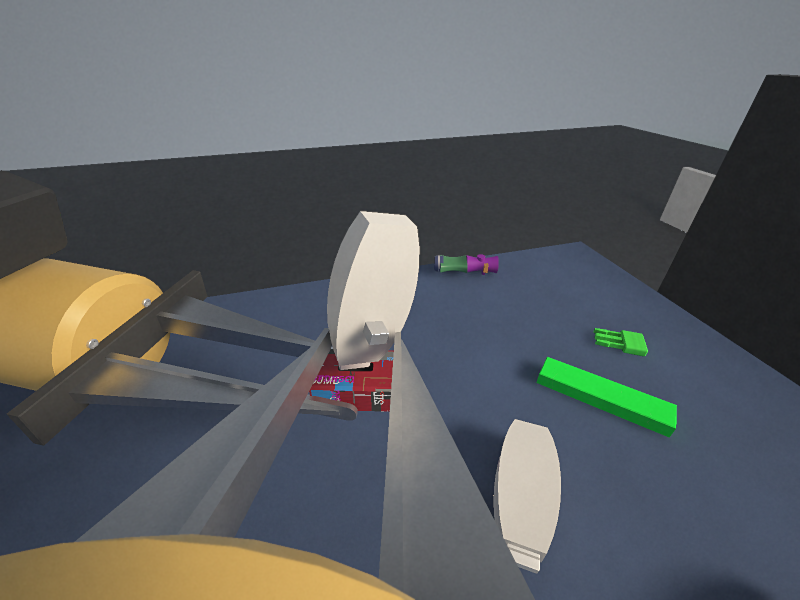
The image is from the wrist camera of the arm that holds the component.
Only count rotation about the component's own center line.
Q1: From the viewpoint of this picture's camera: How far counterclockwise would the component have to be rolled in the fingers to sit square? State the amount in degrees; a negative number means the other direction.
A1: -24

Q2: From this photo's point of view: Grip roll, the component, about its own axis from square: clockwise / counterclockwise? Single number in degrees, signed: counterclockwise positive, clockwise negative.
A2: 24

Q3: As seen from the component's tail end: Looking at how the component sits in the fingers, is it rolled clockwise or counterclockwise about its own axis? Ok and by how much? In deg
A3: 24° counterclockwise

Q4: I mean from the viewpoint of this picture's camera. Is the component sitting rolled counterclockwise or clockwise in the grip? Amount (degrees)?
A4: 24° counterclockwise
